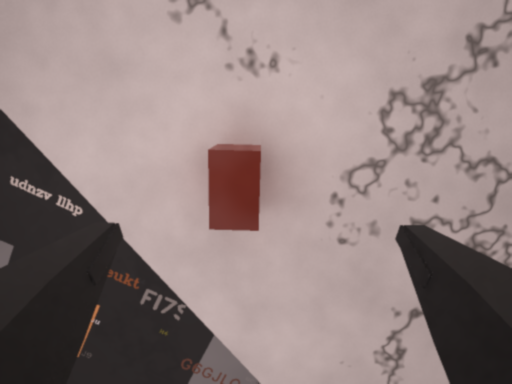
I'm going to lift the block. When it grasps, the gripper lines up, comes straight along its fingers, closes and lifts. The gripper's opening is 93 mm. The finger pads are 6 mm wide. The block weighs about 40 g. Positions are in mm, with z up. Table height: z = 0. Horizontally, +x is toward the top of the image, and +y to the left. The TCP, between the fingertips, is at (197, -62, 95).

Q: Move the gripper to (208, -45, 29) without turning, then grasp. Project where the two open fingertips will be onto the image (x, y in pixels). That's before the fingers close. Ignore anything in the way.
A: (141, 166) and (311, 167)

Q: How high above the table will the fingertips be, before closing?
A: 29 mm

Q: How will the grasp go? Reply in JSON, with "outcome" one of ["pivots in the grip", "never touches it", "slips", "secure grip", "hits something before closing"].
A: {"outcome": "secure grip"}

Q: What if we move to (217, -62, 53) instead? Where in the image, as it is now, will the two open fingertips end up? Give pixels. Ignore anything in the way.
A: (158, 155) and (360, 156)

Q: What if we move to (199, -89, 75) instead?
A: (210, 206) and (442, 208)

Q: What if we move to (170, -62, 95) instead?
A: (129, 301) and (388, 304)

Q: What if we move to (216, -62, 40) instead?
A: (166, 155) and (351, 156)

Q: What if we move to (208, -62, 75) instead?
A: (142, 185) and (376, 187)

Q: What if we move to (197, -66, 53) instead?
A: (169, 198) and (365, 199)

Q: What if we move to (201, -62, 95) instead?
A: (120, 219) and (398, 221)
